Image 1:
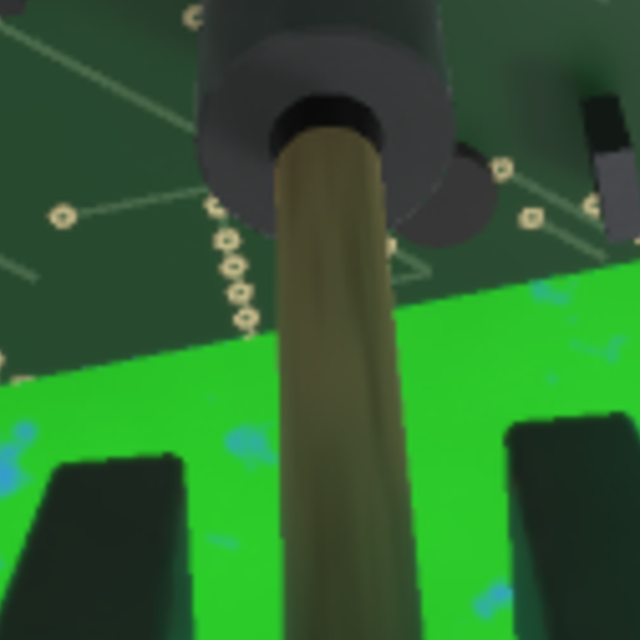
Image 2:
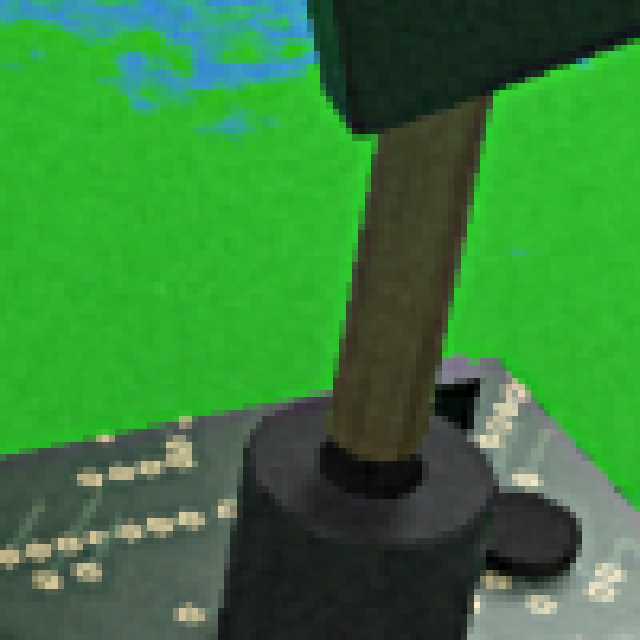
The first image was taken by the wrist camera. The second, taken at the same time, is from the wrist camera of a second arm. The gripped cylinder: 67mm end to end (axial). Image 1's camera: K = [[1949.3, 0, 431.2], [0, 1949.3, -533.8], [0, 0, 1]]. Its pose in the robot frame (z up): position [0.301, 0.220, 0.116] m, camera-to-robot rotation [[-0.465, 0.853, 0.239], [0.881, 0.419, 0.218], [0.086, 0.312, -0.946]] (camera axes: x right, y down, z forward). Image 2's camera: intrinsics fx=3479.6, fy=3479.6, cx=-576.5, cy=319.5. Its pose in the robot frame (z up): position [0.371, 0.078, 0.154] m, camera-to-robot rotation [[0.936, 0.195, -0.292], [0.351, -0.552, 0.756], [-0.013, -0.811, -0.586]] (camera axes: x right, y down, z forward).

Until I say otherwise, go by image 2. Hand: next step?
It's lined up and straight, so guide it straight in.
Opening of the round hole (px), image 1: [326, 141]
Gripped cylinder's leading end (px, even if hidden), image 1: [327, 163]
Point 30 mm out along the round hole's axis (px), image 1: [350, 580]
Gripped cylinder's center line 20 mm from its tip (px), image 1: [342, 436]
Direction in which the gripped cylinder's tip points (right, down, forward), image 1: [-0.09, -0.31, 0.95]
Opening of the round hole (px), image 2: [370, 465]
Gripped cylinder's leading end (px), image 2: [374, 439]
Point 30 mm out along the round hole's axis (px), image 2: [448, 48]
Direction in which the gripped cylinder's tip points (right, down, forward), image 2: [0.01, 0.81, 0.59]
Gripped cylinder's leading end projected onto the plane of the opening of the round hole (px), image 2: [369, 465]
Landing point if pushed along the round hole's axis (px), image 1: [326, 140]
